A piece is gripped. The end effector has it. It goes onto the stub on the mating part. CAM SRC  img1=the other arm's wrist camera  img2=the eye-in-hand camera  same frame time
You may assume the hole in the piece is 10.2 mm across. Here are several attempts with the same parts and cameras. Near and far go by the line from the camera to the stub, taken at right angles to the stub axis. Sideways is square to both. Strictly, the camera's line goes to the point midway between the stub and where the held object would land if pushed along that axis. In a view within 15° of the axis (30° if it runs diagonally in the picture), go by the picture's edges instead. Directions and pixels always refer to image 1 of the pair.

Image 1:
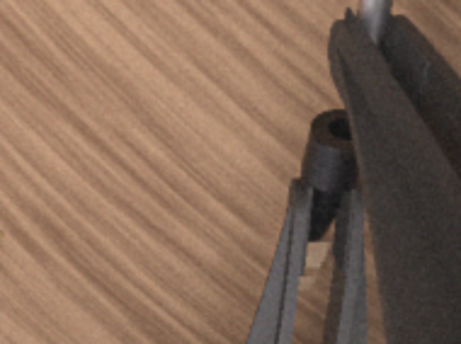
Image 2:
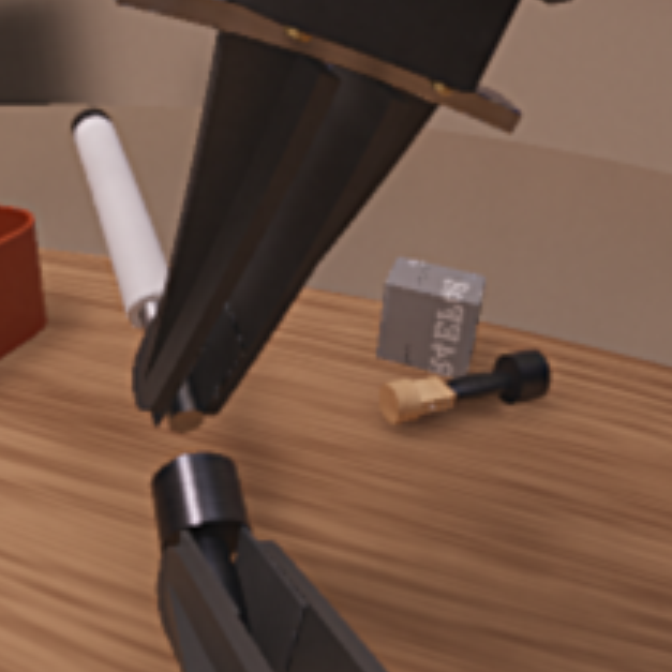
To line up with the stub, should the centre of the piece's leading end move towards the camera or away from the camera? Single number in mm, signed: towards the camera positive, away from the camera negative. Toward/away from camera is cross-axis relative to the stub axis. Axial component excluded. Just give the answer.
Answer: -2

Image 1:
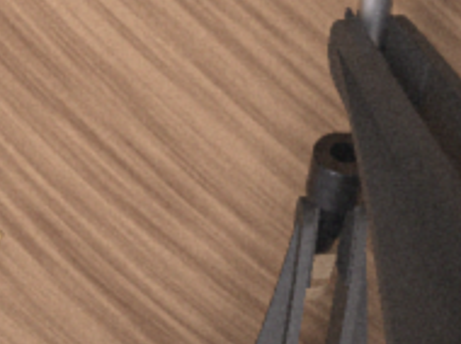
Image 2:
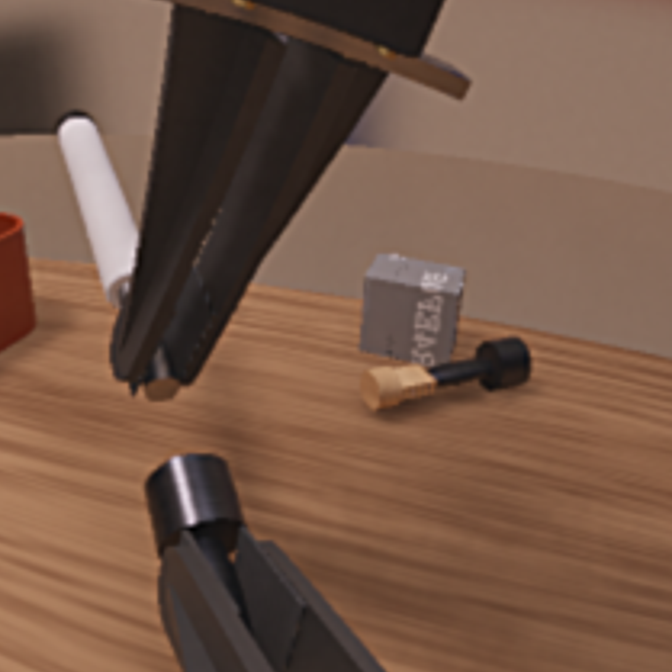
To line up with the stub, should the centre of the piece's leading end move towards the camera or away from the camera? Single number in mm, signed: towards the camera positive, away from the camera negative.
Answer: 0

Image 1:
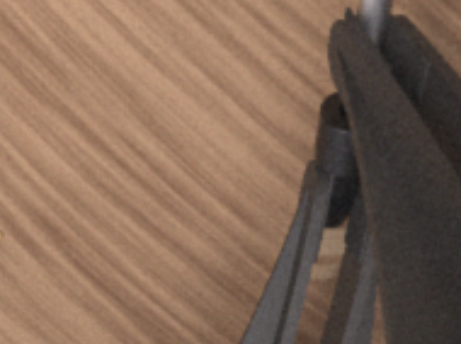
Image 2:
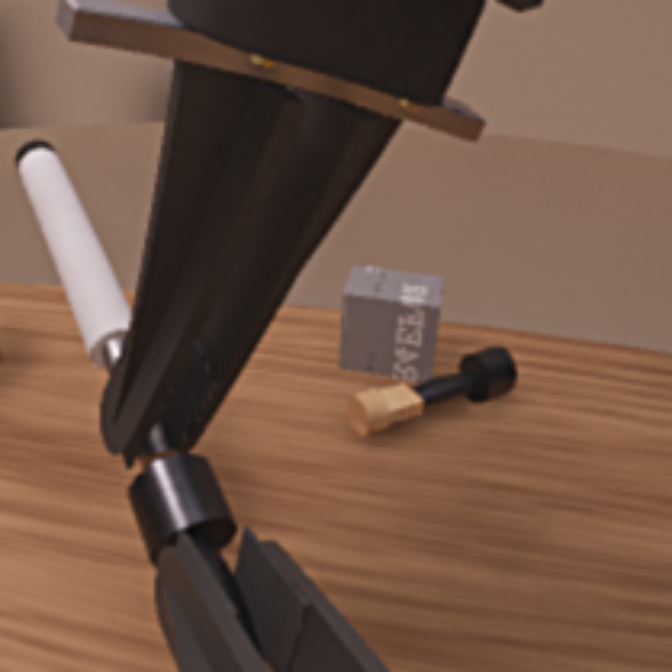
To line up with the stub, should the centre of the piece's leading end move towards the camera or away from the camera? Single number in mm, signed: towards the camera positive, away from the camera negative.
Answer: -4
